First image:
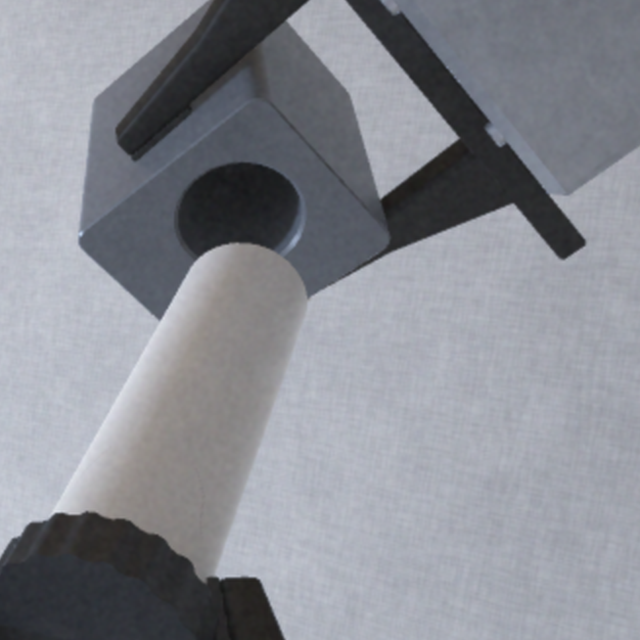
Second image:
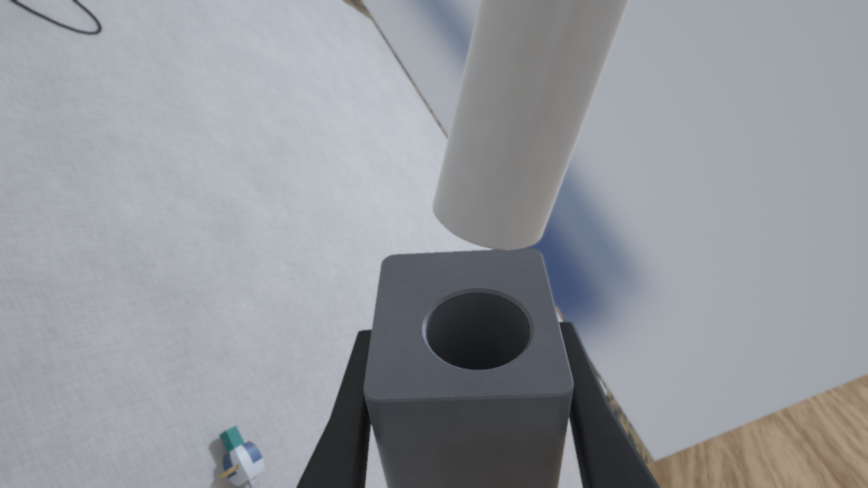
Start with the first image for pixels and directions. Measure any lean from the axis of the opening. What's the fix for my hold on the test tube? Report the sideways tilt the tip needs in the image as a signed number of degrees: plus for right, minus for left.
-14°
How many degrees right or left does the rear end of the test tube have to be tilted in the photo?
14° right.
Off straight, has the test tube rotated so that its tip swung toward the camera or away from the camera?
Away from the camera
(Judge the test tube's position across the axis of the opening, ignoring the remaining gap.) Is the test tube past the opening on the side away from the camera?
No
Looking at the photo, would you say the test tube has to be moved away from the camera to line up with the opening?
Yes
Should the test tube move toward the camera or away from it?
away
